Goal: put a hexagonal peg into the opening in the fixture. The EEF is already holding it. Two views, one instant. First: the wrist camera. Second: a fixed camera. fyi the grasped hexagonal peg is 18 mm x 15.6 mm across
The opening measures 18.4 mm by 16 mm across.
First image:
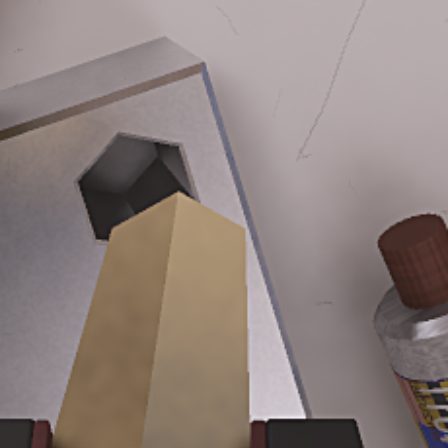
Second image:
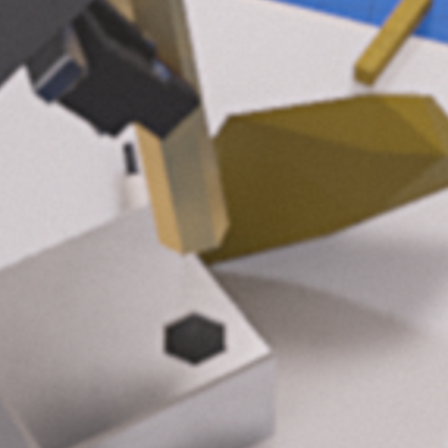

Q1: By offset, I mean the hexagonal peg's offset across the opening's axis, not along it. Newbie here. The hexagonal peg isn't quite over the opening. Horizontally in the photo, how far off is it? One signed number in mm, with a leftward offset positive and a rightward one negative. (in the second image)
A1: -0.9 mm
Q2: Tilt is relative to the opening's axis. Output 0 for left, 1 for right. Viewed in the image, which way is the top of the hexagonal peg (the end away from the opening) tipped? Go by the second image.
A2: 0
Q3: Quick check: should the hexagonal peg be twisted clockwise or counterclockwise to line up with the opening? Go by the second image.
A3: counterclockwise
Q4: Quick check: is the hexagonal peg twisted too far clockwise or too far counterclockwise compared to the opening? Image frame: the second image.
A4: clockwise
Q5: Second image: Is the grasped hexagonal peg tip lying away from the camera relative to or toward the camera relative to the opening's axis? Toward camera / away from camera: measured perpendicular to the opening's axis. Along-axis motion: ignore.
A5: Away
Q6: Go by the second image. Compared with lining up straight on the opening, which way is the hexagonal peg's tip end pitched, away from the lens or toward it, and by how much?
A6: Toward the lens, 12°
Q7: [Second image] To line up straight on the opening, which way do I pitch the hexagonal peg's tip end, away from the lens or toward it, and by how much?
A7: Away from the lens, 12°
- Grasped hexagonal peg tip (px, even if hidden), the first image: (179, 263)
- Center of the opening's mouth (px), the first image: (138, 193)
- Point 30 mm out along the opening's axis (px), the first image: (174, 249)
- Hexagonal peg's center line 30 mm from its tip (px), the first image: (164, 387)
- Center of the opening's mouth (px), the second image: (195, 337)
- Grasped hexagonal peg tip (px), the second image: (194, 235)
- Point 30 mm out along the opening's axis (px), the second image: (191, 263)
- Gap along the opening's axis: 39.3 mm
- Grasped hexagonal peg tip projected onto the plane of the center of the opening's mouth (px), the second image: (198, 333)
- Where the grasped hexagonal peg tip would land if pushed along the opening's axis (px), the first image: (130, 186)
